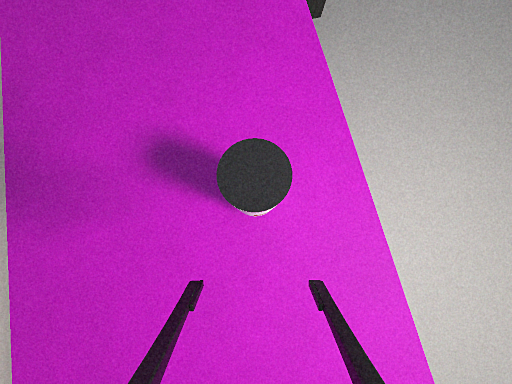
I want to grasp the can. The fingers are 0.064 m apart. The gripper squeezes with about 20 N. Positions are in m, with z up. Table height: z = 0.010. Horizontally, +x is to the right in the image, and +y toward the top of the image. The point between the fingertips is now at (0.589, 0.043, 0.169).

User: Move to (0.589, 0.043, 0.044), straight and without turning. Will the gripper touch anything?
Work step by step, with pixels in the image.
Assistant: Path of the gripper's tip: (256, 282) to (256, 251)
Height above the table: 0.159 m to 0.034 m
Nothing is in the way.
Answer: No.

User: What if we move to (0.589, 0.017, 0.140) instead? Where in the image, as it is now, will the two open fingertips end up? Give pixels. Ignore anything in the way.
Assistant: (212, 308) and (299, 307)

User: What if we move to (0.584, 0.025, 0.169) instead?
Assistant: (194, 314) and (301, 314)

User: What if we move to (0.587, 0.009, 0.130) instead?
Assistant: (213, 313) and (295, 313)

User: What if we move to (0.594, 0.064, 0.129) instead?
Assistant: (223, 241) and (300, 241)
